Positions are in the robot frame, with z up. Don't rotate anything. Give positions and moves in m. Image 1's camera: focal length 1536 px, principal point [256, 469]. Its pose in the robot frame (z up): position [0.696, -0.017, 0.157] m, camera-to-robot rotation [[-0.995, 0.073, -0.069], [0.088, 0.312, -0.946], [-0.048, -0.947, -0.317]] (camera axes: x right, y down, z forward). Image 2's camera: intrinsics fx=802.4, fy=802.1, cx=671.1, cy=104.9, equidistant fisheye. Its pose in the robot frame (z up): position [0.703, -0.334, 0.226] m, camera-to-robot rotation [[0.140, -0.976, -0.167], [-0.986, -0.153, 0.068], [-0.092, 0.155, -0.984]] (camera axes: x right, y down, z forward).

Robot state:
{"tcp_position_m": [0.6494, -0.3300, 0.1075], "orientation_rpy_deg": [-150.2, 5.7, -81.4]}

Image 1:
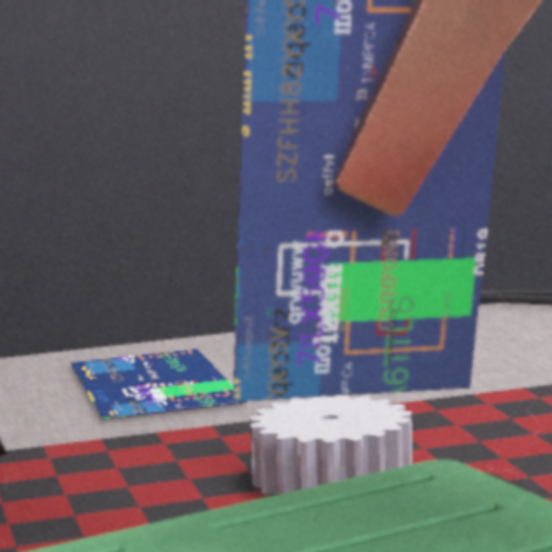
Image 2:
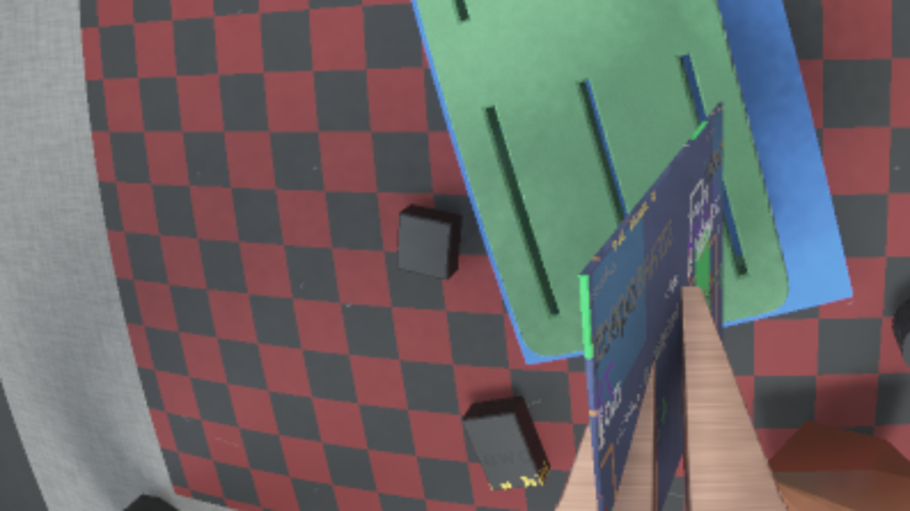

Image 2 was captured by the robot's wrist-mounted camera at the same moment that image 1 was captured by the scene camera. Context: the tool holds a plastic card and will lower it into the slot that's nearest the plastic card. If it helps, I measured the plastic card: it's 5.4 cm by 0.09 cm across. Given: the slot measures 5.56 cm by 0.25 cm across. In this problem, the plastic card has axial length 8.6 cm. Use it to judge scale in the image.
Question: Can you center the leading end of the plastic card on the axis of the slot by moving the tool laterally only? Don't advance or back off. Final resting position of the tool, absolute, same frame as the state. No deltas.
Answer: [0.6563, -0.3265, 0.1075]
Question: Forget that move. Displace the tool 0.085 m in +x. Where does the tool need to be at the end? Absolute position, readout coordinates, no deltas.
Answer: [0.7344, -0.3300, 0.1075]
